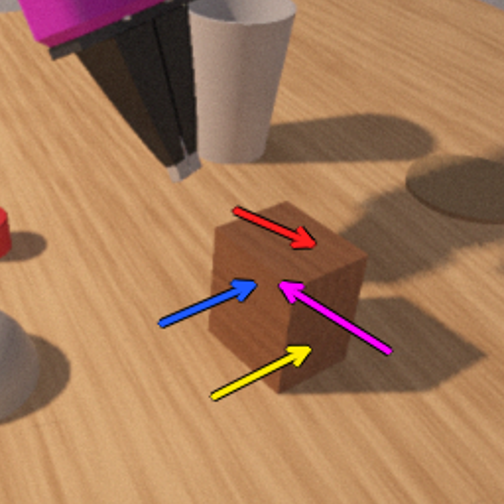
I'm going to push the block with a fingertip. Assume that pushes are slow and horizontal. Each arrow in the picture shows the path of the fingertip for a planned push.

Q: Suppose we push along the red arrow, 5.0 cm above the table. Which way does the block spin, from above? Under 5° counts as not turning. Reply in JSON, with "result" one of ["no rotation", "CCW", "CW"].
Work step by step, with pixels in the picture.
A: The push goes from (236, 210) to (311, 243).
In the picture, it goes mostly right.
The center of mass is at (282, 295). Projected to the push's height, it's at (286, 265).
The push's line passes above the center of mass.
Pushing right, above the center of mass, turns it clockwise.
Answer: {"result": "CW"}
